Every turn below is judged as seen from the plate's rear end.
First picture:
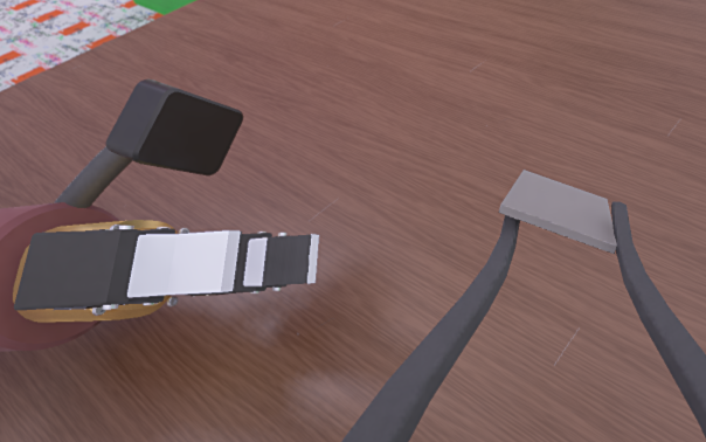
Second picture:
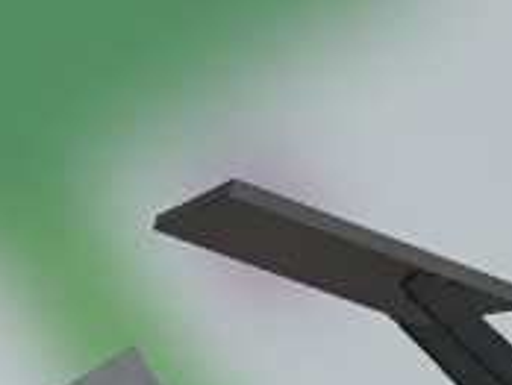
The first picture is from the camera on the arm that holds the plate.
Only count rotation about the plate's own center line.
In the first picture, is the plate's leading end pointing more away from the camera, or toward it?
away

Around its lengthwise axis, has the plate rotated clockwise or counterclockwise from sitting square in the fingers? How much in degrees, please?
17° clockwise
